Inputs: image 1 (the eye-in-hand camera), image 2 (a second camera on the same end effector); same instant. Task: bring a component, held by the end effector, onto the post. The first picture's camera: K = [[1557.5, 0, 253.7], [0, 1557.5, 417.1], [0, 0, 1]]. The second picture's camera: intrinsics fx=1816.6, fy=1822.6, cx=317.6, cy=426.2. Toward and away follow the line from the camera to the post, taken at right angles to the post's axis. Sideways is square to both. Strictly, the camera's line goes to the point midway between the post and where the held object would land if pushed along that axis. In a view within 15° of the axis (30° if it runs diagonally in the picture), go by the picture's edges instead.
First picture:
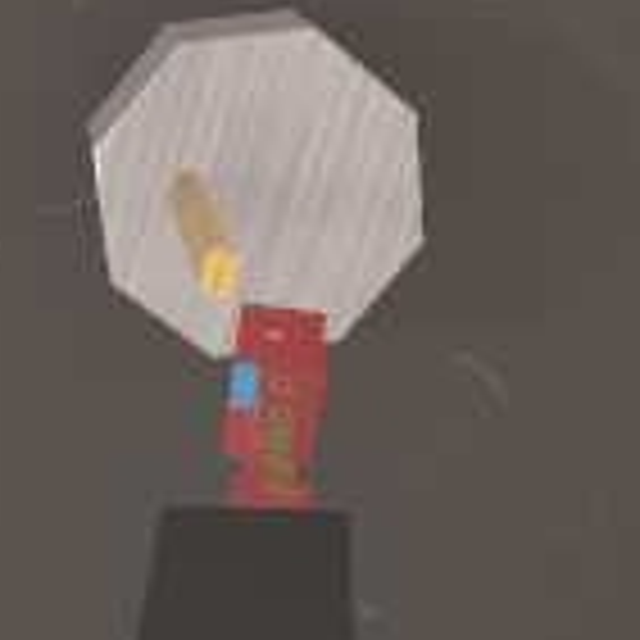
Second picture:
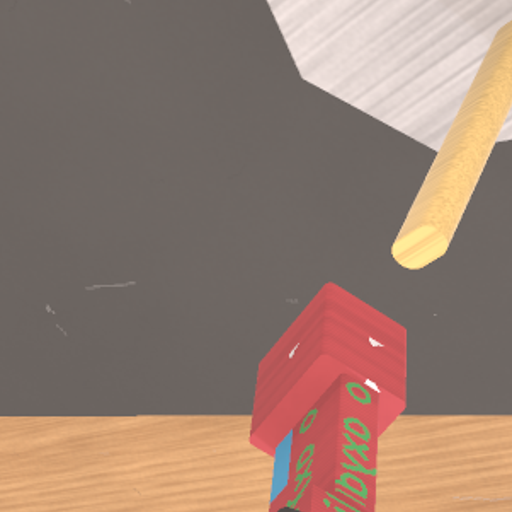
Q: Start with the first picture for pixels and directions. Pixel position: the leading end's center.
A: (276, 352)
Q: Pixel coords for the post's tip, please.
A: (217, 273)
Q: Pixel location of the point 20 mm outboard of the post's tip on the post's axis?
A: (239, 326)
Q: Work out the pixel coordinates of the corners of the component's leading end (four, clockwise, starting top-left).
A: (241, 300), (326, 311), (310, 401), (228, 390)
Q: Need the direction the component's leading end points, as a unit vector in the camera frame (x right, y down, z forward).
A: [0.05, -0.59, 0.81]
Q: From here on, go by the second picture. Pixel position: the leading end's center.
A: (332, 347)
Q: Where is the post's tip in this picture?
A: (419, 247)
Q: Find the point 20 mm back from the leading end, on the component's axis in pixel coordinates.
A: (322, 483)
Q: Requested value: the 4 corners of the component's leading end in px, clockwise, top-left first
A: (328, 278), (409, 328), (335, 412), (256, 365)
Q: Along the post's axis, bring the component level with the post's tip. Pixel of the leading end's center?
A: (399, 210)
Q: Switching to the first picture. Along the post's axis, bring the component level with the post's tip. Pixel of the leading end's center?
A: (250, 294)
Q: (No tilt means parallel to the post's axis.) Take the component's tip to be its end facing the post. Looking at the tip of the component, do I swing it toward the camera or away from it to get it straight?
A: Away
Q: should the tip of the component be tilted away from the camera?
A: yes
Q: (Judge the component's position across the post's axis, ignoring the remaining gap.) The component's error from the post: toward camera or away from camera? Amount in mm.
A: Away from camera, 3.9 mm.
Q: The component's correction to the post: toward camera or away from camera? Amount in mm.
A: Toward camera, 3.9 mm.
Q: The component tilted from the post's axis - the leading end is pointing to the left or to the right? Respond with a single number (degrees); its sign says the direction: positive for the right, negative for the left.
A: 15.0
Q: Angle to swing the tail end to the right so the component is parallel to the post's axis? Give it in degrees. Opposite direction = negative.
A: 15.0
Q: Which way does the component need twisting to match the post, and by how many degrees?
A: Clockwise, 10.5°
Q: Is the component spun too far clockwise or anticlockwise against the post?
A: anticlockwise
